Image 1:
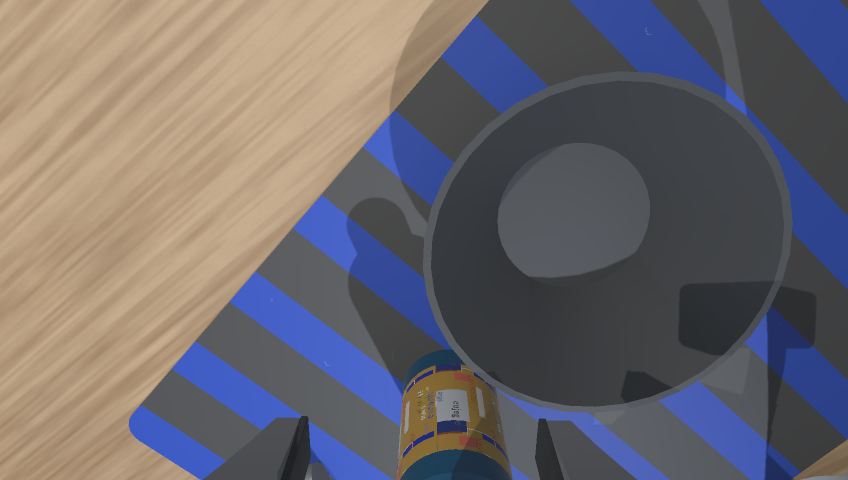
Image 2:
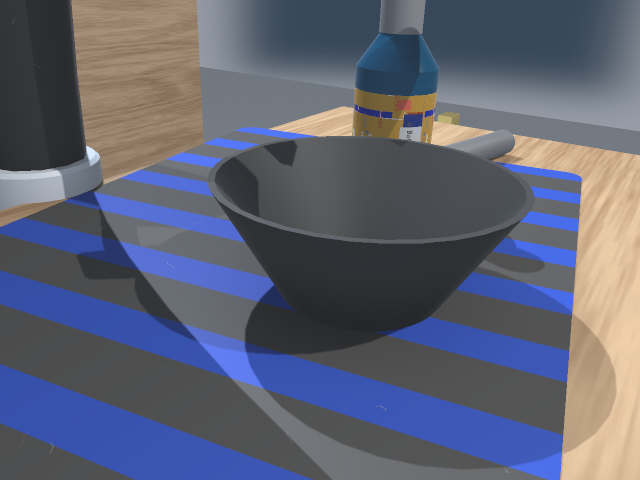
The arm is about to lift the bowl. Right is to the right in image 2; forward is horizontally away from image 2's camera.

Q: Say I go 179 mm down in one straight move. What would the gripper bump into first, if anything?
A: The bowl
